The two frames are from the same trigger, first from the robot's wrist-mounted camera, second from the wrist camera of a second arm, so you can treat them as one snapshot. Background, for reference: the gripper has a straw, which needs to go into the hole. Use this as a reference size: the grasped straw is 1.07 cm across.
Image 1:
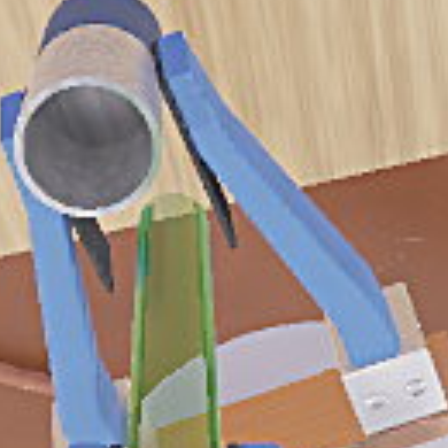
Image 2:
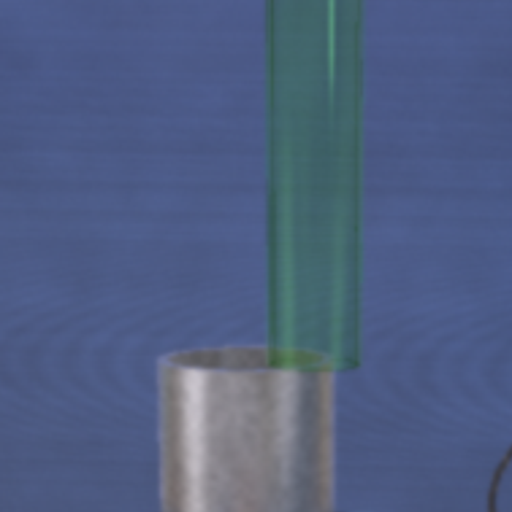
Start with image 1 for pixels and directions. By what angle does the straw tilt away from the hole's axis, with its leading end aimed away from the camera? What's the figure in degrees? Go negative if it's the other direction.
0

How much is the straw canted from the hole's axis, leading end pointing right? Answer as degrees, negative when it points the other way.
0

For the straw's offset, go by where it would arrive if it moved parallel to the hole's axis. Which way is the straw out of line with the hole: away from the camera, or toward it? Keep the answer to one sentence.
It is out of line away from the camera.

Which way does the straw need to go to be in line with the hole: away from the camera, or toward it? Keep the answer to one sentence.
It needs to go toward the camera.

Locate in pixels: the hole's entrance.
(87, 148)

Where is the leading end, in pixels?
(173, 225)

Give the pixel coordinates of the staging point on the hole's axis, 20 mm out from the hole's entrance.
(80, 195)

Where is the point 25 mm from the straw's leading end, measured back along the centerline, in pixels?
(173, 292)

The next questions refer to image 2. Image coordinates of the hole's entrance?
(246, 358)

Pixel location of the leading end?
(314, 364)

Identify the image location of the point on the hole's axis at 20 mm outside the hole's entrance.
(244, 199)

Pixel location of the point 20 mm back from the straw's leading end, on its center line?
(314, 186)

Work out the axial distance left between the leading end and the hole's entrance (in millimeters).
1

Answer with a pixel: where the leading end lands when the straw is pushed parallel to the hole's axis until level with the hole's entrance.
(314, 377)

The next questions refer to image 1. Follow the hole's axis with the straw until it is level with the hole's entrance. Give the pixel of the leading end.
(173, 221)
